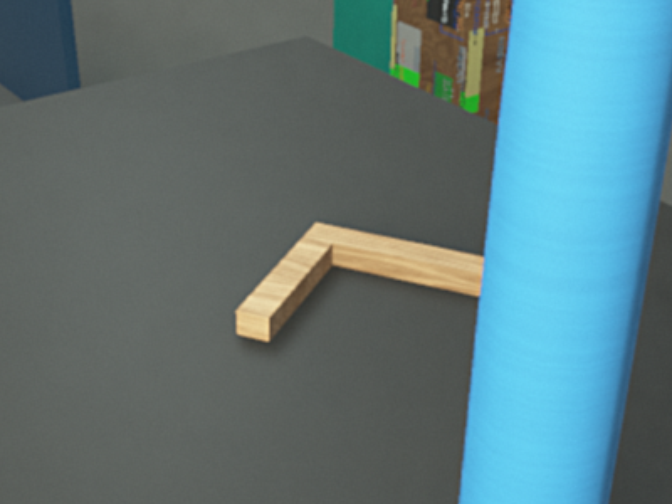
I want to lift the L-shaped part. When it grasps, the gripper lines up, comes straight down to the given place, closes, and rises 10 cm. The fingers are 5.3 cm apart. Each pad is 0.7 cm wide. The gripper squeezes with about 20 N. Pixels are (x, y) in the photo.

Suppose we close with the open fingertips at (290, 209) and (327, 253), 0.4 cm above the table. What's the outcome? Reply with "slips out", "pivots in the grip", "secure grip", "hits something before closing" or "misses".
hits something before closing
